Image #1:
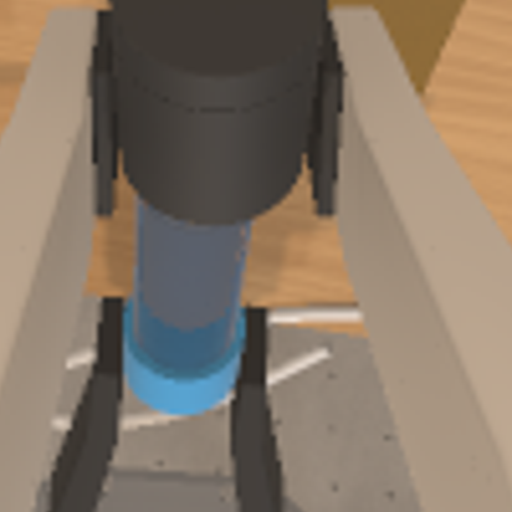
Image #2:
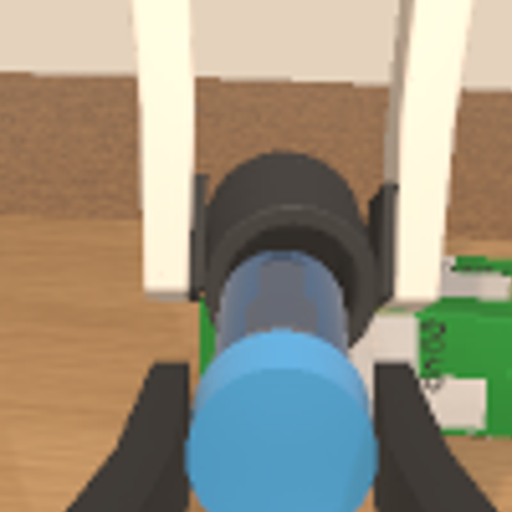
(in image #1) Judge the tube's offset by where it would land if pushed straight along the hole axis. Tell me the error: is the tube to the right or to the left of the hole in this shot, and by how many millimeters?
To the left, 1.9 millimeters
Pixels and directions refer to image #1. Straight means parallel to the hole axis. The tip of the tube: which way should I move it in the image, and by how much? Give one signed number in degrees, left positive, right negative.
2°
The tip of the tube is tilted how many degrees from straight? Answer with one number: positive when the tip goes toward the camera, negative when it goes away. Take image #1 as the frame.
-2°
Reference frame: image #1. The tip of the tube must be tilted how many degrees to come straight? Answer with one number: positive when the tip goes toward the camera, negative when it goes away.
+2°
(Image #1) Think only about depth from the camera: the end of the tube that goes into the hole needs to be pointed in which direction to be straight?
Toward the camera
